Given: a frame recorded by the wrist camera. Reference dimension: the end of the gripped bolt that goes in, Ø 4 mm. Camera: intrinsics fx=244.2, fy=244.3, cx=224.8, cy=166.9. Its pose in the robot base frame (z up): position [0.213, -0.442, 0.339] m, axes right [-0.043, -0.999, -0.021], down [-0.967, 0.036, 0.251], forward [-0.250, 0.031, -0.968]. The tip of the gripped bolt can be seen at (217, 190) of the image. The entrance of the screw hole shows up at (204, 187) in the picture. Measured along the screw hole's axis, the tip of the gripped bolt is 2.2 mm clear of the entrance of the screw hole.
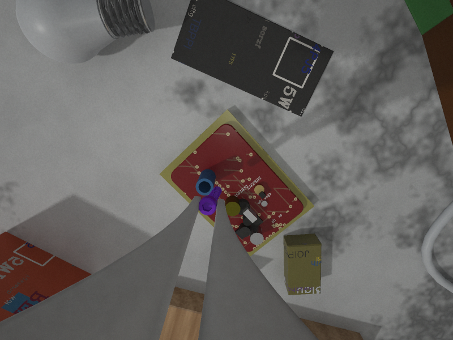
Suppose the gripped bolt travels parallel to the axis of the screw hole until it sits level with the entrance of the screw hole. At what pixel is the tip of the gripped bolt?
(217, 188)
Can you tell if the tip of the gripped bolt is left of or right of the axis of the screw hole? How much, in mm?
Right, 6 mm
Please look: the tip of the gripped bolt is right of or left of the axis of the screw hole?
Right
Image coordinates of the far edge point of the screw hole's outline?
(203, 192)
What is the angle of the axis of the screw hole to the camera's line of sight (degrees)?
20 deg
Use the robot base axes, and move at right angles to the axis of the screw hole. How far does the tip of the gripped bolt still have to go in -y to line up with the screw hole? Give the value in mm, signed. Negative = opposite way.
-6
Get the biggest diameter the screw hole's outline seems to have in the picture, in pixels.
12 px
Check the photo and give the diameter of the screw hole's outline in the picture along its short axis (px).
11 px
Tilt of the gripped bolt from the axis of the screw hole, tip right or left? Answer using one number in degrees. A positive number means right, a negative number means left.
7
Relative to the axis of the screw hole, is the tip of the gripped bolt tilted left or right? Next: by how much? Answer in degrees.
Right, 7 deg
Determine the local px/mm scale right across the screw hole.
2.2
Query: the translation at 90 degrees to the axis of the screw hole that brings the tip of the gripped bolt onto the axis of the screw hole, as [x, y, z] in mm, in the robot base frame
[1.0, 5.9, 0.0]
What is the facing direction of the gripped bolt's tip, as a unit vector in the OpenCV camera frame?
[0.11, -0.12, 0.99]
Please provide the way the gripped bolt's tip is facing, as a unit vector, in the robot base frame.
[-0.13, -0.08, -0.99]
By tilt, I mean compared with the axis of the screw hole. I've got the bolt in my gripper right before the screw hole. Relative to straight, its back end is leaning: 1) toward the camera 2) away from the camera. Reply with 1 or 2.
1
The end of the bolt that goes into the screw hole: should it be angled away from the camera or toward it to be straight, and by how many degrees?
Toward the camera, 6°
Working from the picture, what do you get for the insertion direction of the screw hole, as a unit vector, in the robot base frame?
[0.00, 0.00, -1.00]
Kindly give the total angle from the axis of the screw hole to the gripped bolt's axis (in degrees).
9 deg
